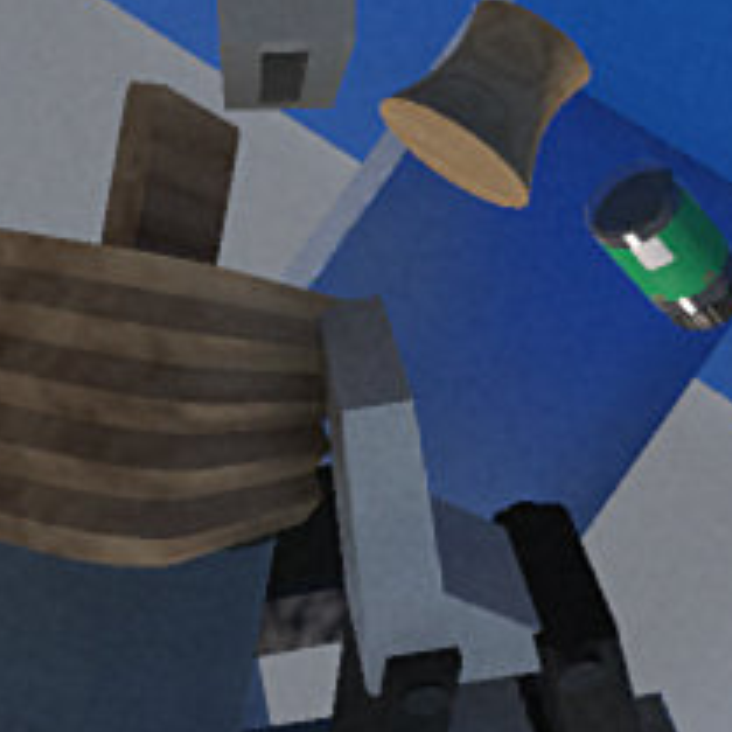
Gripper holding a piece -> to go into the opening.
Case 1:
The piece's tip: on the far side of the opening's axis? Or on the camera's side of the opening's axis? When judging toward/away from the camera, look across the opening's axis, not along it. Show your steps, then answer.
Tip at x=188, y=105, opening at x=282, y=79
Gap along the axis ≈ 0.8 mm
Pushed straight in, it lands at x=188, y=96
Its miss has a component of 14.6 px away from the camera
Scale that way ≈ 2.69 px/mm
Offset = 14.6 / 2.69 = 5.4 mm
Final answer: Far side

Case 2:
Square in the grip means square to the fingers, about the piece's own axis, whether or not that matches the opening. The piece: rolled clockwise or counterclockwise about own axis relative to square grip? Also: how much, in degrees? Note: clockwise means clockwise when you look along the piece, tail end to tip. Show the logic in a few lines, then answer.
Across its tip, its midline runs from x=173, y=104 to x=204, y=107
Square in the fingers, that would run from x=172, y=102 to x=205, y=108
So it's rolled about 21° counterclockwise
Final answer: Counterclockwise, 21°

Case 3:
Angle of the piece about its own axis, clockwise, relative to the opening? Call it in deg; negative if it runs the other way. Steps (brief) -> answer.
Across its tip, its midline runs from x=173, y=104 to x=204, y=107
Matched to the opening, that would run from x=172, y=102 to x=205, y=108
So it's rolled about 20° counterclockwise
Final answer: -20

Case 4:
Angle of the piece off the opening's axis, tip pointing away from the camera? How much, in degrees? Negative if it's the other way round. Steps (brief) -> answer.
If it were straight, the piece would be seen about 78° from end-on
It's seen about 81° from end-on
Its tail end leans 81 - 78 = 3° away from the camera, so its tip points towards the camera
Final answer: -3

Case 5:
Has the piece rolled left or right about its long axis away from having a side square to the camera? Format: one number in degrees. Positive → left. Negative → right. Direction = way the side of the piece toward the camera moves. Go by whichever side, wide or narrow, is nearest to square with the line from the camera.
25

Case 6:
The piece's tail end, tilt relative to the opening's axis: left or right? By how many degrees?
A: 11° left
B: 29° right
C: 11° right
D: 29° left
A

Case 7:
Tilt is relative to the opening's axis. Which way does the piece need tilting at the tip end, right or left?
Left

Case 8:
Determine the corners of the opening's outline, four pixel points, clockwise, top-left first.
x=261, y=52, x=309, y=51, x=299, y=101, x=259, y=103

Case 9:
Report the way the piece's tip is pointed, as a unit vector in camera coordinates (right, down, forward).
[0.17, -0.98, -0.06]

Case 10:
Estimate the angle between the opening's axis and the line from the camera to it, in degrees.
77°

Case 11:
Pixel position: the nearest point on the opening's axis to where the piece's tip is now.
x=282, y=89

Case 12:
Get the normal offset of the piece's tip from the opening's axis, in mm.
9.4 mm
